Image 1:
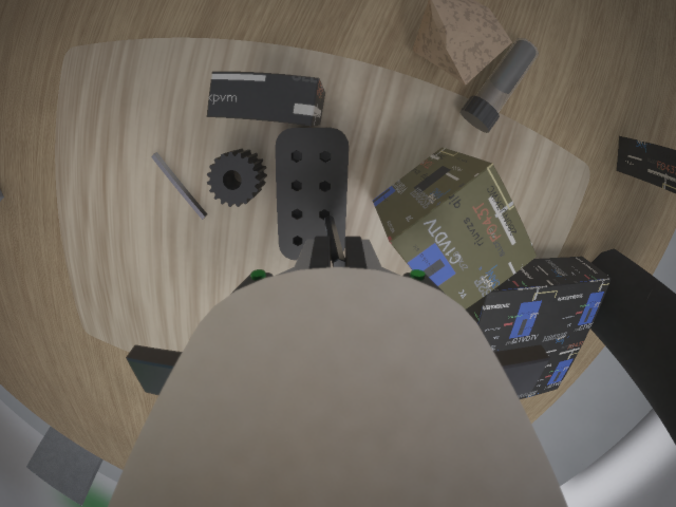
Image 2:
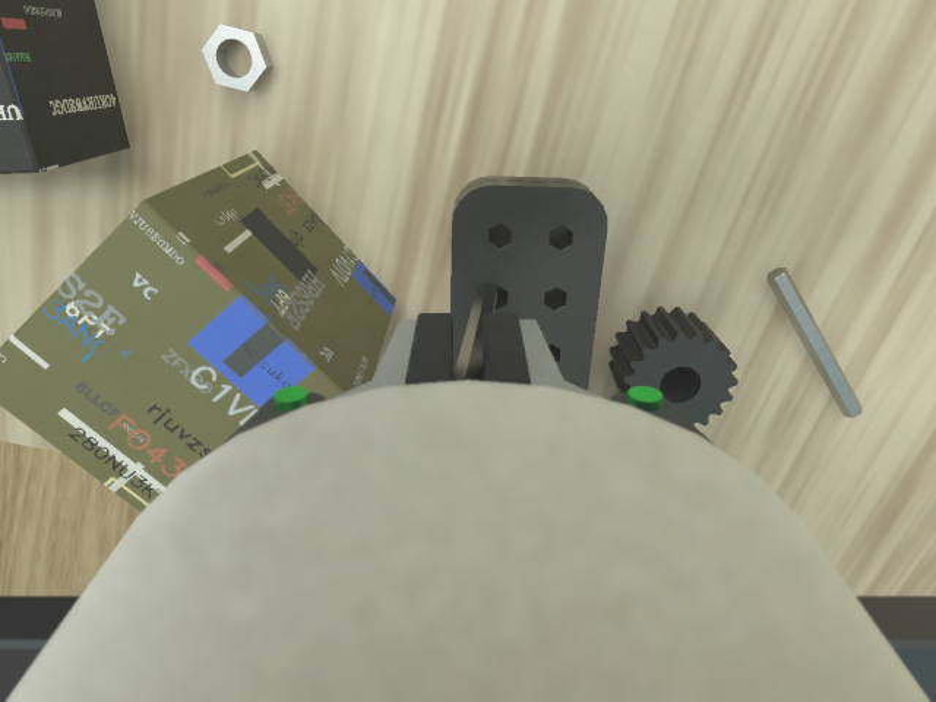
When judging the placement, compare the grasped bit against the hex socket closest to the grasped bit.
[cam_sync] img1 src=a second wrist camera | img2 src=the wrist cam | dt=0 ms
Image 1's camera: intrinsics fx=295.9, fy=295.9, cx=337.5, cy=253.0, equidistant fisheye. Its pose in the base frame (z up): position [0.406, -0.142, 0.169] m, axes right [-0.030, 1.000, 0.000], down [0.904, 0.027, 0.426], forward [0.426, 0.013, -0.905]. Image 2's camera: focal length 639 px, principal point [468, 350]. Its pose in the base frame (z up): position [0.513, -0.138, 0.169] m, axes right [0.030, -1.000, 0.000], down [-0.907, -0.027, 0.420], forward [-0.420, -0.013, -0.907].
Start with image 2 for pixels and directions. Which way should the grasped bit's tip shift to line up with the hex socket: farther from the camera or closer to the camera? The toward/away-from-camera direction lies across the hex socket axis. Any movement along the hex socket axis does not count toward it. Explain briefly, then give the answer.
Image 2: tip at [487, 291], hex socket at [497, 297]
Image 1: tip at [328, 219], hex socket at [324, 214]
Let g be the gap along the axis, d the offset away from image 2's camera, and s the offset to the right in image 2
s ≈ -2.3 mm
In image 2 it looks -1.8 mm out along the axis: 0.35 g + 0.94 d + 0.02 s = -1.8
In image 1 it looks 2.3 mm out along the axis: 0.31 g - 0.92 d + 0.25 s = 2.3
Solving: g = 1.8 mm, d = -2.5 mm
So: farther

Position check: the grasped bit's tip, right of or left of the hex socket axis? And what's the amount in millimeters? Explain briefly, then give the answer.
Tip at [487, 291], hex socket at [497, 297]
Gap along the axis ≈ 1.6 mm
Pushed straight in, it lands at [487, 289]
Its miss has a component of 8.8 px left
Scale that way ≈ 3.87 px/mm
Offset = 8.8 / 3.87 = 2.3 mm
So: left, 2.3 mm

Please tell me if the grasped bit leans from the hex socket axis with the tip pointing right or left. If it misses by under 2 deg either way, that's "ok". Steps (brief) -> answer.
Tip at [487, 291]
30 mm back along its center line: [477, 338]
If it were straight, that would be at [491, 339]
The difference has a component of 14.3 px left
At about 4.7 px/mm, that's 14.3 / 4.7 = 3.0 mm
Its back end leans asin(3.0 / 30) = 6° that way, so its tip points right
So: right

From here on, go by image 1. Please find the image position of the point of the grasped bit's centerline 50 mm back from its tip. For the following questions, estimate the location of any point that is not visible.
[338, 260]

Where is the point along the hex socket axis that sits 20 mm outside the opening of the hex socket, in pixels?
[322, 227]

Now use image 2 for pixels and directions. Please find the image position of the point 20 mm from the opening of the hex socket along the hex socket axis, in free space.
[500, 327]

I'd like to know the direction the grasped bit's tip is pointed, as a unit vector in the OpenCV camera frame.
[0.10, -0.42, 0.90]

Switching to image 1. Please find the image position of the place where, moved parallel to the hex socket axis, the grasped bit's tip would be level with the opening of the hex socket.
[328, 218]

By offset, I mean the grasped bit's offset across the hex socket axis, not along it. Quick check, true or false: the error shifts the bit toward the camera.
False

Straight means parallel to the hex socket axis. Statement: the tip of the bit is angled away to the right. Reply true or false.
false

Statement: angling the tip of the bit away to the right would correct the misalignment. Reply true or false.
true

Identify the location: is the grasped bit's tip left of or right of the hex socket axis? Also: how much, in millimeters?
right, 2.8 mm

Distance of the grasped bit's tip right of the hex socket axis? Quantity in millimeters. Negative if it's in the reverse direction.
2.8
